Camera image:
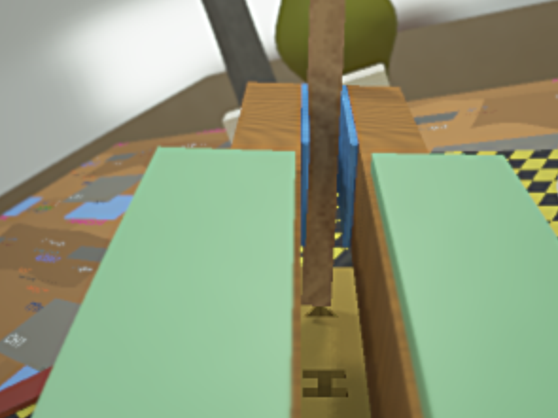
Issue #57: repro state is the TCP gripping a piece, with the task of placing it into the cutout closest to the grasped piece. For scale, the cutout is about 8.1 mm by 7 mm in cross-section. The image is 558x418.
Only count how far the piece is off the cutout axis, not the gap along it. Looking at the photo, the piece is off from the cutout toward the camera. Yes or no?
Yes

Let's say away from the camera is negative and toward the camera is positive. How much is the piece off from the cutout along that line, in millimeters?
+2.3 mm

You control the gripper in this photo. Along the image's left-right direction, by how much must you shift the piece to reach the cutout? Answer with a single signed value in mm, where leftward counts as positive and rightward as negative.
-1.4 mm

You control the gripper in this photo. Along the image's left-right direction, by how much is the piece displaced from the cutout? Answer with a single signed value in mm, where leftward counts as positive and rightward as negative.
+1.4 mm
